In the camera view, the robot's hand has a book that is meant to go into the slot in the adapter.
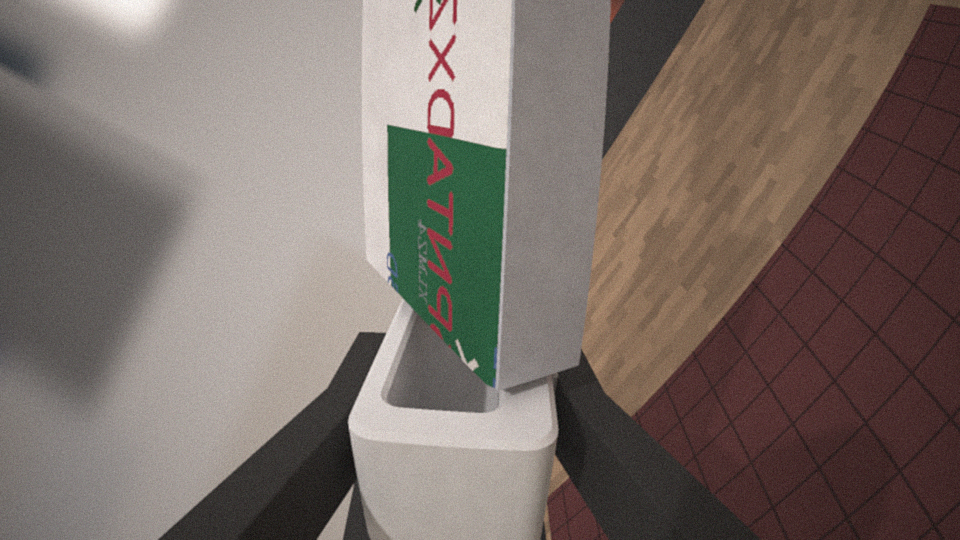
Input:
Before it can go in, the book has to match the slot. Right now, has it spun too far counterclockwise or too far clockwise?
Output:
counterclockwise
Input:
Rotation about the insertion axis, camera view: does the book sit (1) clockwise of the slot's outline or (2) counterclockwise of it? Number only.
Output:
2
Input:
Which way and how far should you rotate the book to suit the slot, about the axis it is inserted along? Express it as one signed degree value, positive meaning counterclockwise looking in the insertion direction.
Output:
-32°
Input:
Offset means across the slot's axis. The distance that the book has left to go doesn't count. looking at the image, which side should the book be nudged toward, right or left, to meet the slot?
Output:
right
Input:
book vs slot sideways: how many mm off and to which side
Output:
3.0 mm, left
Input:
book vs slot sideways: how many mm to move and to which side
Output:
3.0 mm, right
